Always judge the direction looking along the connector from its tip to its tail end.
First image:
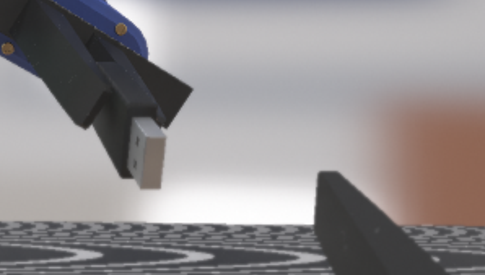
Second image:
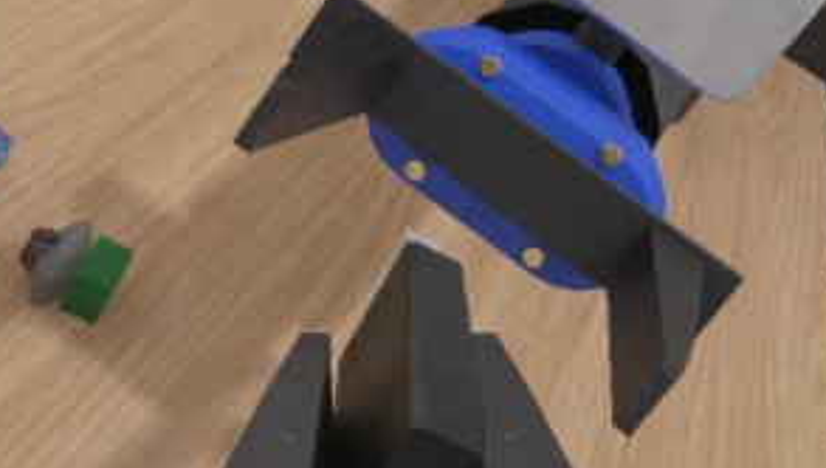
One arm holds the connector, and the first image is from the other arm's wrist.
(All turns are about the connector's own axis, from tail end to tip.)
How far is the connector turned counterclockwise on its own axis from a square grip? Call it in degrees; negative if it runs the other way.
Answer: 28
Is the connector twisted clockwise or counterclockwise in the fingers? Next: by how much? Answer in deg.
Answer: 28 degrees counterclockwise
